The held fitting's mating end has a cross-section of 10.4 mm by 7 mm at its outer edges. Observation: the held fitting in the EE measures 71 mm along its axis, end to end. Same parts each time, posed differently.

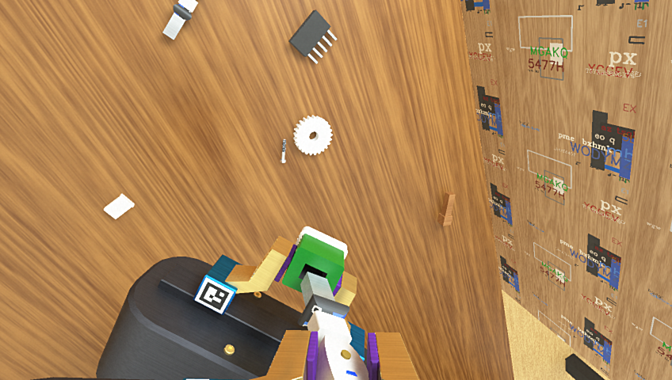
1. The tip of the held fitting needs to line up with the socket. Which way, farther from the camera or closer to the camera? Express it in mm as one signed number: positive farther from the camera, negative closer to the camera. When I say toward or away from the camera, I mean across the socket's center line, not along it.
-1
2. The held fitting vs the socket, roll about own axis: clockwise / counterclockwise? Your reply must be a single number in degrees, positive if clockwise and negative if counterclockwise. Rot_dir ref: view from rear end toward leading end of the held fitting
2
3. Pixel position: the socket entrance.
[312, 275]
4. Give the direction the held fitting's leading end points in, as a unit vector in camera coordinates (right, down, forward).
[-0.22, -0.30, 0.93]

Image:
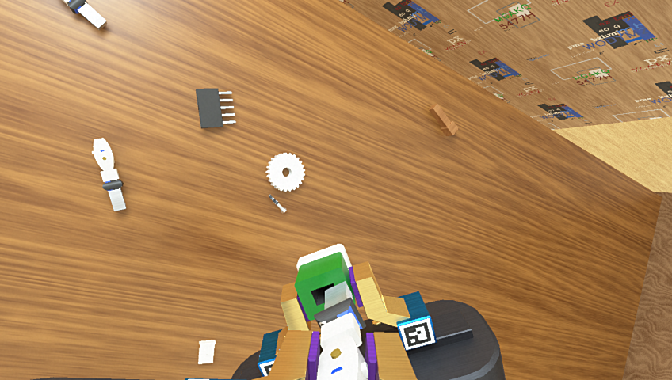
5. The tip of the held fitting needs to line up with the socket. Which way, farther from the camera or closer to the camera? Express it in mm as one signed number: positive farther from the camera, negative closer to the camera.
2
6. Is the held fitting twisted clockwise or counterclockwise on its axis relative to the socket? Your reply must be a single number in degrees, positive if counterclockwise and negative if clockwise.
6
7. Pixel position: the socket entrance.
[325, 294]
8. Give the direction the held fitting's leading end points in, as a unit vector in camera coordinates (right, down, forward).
[-0.02, -0.18, 0.98]

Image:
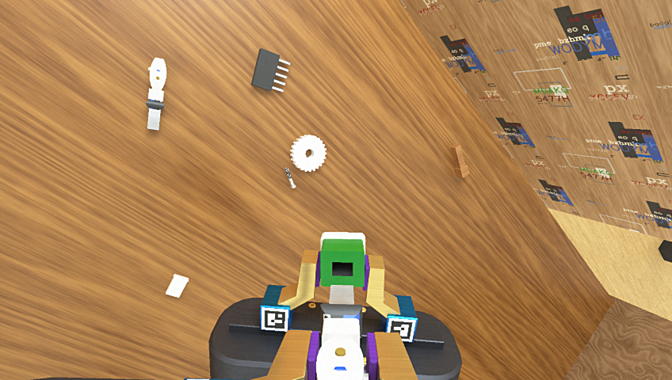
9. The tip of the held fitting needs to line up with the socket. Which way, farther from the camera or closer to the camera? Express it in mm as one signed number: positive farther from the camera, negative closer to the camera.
0
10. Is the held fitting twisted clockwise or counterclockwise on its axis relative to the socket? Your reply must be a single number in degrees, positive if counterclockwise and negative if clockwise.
0
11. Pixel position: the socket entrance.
[342, 269]
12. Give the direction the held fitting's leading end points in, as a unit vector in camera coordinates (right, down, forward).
[0.03, -0.18, 0.98]

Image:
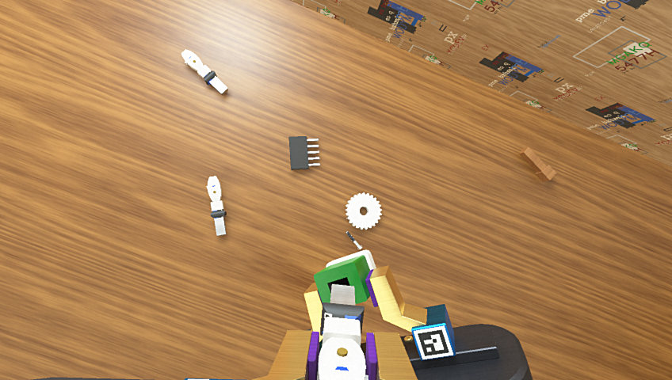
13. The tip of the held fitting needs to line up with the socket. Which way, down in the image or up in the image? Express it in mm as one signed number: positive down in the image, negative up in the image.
2
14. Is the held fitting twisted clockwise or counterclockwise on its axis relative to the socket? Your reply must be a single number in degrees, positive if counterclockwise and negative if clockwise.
-28
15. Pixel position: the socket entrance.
[339, 287]
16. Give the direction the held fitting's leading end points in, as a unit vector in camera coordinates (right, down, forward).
[0.03, -0.18, 0.98]

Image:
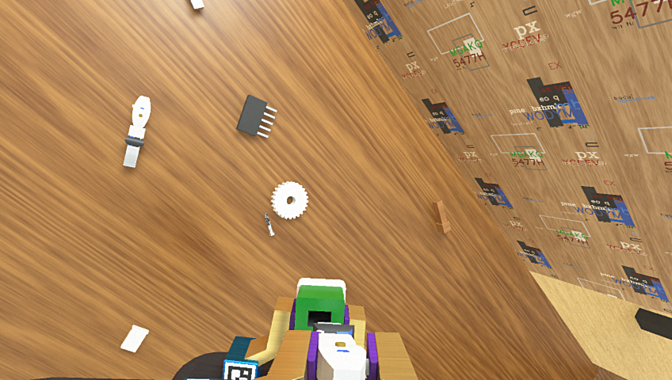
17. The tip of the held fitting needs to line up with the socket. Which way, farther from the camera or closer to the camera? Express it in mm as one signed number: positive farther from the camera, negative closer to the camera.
-2
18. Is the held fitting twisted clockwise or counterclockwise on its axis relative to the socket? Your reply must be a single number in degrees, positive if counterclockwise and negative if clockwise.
-1
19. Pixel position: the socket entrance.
[319, 319]
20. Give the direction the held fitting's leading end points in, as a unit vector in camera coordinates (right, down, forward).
[-0.09, 0.20, 0.98]

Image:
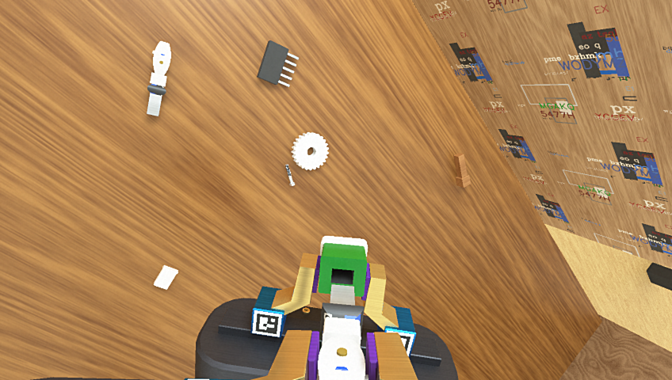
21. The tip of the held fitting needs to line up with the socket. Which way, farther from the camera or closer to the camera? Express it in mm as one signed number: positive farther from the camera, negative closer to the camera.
0
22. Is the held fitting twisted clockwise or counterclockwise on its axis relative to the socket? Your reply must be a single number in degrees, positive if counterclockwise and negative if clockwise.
0
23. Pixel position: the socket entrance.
[342, 276]
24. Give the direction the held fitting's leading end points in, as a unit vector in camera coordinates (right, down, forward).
[0.03, -0.18, 0.98]

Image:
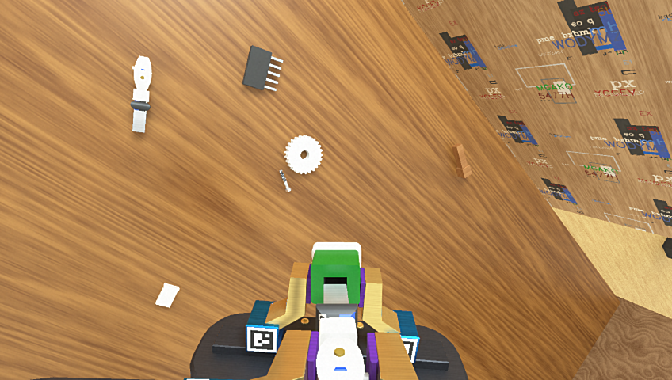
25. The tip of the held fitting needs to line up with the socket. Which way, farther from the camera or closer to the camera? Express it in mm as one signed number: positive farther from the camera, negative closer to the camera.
0
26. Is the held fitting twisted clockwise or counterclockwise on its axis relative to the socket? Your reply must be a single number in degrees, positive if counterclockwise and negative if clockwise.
-1
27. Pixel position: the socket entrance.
[335, 284]
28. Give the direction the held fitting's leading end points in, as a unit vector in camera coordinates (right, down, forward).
[-0.03, -0.19, 0.98]

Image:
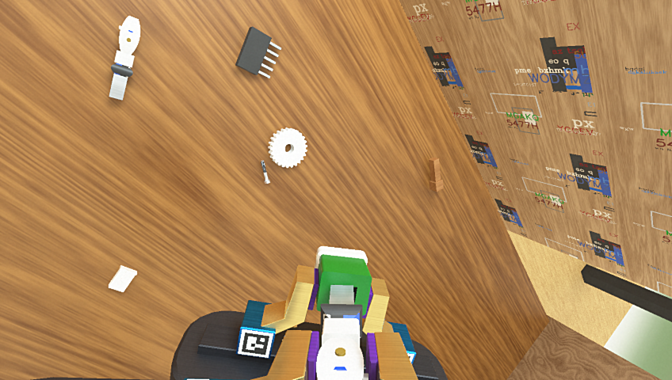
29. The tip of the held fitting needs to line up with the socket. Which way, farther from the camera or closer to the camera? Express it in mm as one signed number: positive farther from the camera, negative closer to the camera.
2
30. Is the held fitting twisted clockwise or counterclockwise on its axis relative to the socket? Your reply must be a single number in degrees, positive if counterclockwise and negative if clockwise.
8
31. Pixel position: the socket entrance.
[344, 293]
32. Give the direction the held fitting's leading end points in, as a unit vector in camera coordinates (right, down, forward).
[0.03, -0.18, 0.98]
